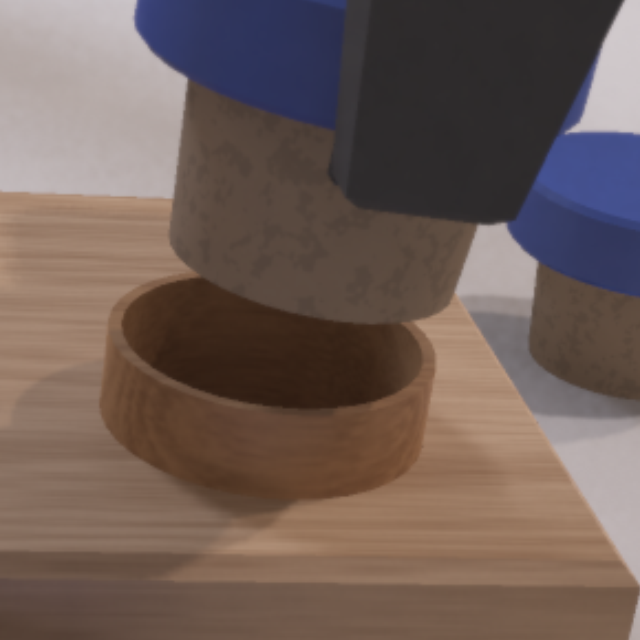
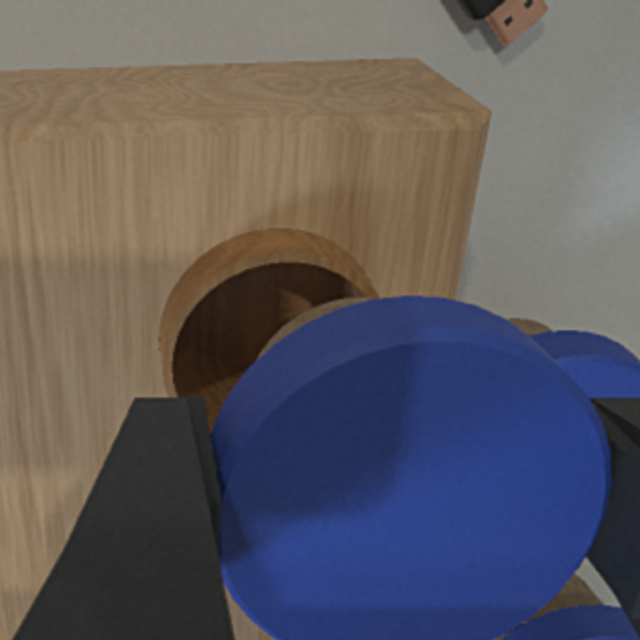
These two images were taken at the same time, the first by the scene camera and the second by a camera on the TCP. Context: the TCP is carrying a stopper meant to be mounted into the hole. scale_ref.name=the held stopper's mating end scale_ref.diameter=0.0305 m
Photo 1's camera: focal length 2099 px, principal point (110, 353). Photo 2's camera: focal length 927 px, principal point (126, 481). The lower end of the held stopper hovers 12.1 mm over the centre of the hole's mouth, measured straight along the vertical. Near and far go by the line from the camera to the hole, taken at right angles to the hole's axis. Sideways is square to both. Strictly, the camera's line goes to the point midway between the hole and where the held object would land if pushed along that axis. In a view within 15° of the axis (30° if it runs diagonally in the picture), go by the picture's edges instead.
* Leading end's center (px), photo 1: (311, 261)
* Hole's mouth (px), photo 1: (272, 337)
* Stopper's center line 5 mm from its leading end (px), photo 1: (322, 214)
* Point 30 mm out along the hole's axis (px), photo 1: (311, 59)
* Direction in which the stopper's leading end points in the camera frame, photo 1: [-0.17, 0.90, 0.41]
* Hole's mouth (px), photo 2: (277, 363)
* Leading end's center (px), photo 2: (349, 397)
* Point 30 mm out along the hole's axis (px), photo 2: (316, 479)
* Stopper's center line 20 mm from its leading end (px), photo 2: (384, 469)
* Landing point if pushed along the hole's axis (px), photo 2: (331, 356)
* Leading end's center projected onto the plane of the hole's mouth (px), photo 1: (294, 372)
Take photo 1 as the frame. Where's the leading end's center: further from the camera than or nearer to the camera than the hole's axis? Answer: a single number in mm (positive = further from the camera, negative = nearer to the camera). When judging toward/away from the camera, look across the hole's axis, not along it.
-7.3
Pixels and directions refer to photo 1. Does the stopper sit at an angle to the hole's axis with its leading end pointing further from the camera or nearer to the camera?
Nearer
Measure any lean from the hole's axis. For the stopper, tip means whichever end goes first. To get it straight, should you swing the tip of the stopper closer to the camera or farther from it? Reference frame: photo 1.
farther
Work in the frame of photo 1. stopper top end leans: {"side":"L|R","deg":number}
{"side":"R","deg":4}
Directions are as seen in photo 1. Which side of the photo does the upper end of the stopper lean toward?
The right.
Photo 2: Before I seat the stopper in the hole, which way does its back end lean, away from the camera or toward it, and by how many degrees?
Toward the camera, by 5 degrees.
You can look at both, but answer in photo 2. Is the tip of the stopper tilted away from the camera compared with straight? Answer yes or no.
yes
